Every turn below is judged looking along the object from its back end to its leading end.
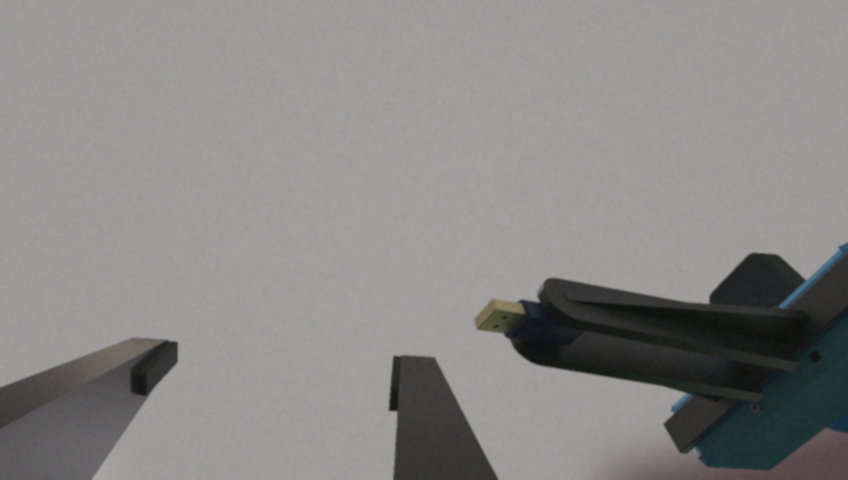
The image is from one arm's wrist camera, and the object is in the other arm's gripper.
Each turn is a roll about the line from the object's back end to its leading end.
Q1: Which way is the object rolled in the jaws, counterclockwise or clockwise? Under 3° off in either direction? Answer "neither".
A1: Counterclockwise
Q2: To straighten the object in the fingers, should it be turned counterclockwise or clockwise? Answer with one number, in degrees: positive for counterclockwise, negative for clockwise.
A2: -8
